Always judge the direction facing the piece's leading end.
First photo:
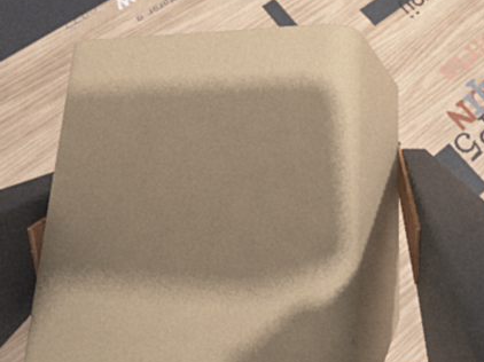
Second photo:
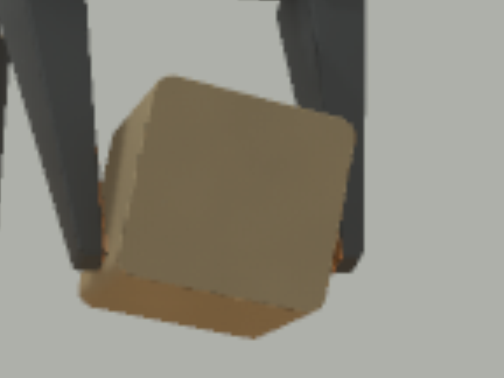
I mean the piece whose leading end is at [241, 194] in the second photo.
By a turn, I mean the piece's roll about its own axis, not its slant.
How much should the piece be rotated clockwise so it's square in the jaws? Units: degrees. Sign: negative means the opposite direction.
-12

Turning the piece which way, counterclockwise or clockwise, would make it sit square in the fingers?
counterclockwise
